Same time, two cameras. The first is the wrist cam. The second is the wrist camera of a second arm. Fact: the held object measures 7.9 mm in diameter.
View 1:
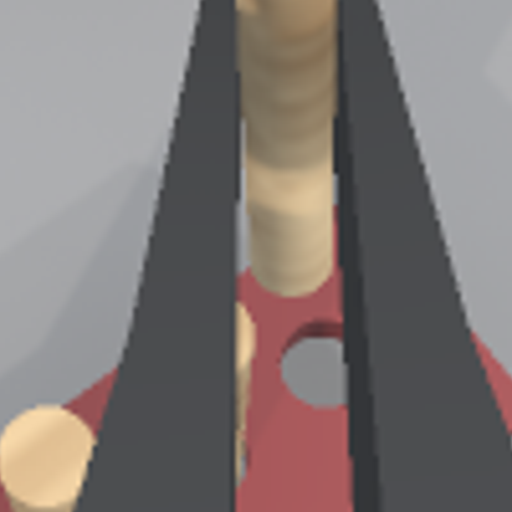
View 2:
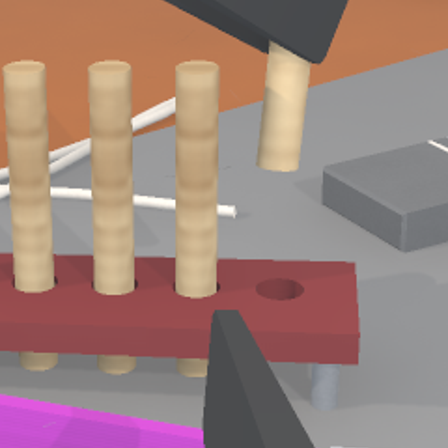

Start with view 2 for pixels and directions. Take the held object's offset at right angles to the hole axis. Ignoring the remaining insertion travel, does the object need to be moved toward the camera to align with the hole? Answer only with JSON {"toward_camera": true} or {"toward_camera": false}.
{"toward_camera": true}
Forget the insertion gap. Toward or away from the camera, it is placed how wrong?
Too far away from the camera
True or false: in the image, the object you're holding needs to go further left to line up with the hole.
False
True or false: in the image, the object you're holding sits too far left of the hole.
True
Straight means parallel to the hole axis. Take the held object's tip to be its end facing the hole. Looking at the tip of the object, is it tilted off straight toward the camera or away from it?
Toward
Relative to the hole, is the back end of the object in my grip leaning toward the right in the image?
Yes
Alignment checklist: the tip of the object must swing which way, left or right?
right
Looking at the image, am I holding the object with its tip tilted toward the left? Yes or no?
Yes
